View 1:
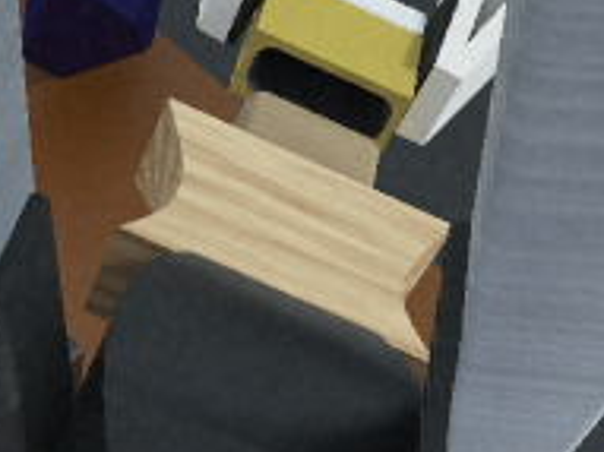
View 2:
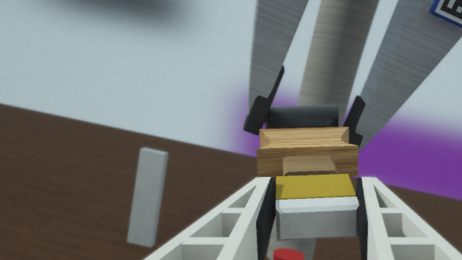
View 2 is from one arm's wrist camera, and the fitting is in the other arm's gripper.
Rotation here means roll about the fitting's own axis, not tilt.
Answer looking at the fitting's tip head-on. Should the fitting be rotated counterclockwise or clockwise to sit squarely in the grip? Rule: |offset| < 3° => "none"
clockwise

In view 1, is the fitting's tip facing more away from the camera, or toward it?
away

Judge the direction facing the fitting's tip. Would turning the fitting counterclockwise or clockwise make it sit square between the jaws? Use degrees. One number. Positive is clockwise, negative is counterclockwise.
+23
